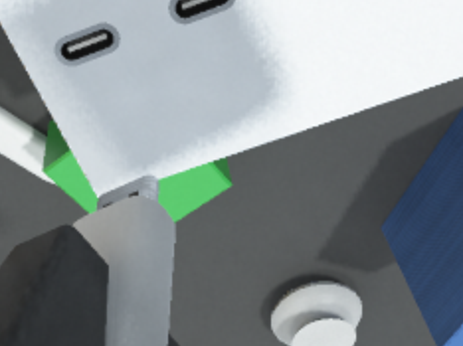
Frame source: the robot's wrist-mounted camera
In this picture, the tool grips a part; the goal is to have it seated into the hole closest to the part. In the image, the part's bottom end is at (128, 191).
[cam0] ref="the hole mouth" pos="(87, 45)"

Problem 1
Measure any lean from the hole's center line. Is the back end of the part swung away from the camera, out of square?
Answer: Yes

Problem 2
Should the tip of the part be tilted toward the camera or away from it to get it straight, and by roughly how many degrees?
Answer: Away from the camera, 2°

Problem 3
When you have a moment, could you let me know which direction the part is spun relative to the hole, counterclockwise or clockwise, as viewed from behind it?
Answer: Counterclockwise

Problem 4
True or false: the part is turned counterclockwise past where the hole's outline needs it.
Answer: True

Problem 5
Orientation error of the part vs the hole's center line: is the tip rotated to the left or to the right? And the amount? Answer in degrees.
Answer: 6 degrees right

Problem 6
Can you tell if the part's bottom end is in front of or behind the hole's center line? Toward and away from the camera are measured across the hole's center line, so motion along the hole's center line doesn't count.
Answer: behind
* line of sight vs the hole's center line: 24 degrees
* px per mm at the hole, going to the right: 6.3
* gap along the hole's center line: 38.0 mm
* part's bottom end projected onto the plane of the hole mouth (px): (125, 55)
